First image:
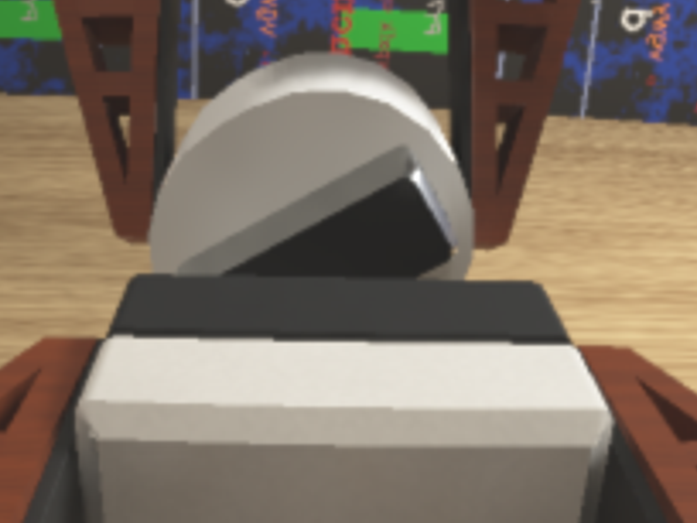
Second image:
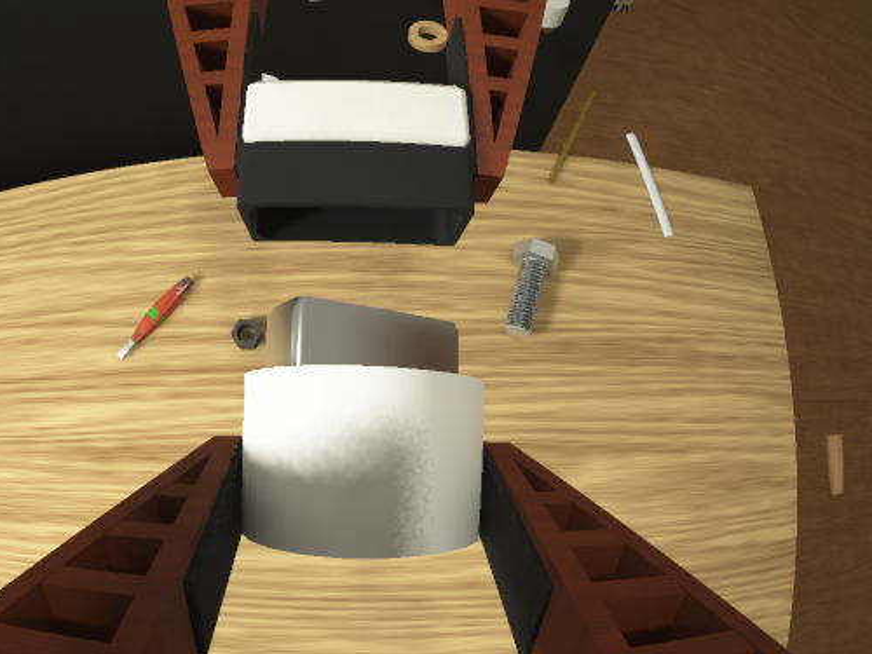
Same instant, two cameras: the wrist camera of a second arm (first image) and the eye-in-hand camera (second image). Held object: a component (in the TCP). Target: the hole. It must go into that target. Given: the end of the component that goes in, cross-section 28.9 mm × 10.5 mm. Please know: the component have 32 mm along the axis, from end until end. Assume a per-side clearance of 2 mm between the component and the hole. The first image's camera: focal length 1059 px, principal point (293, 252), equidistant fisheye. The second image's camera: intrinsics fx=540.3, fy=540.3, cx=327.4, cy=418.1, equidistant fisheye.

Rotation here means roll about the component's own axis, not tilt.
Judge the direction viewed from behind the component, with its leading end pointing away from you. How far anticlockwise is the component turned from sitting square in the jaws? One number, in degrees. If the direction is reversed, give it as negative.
-31
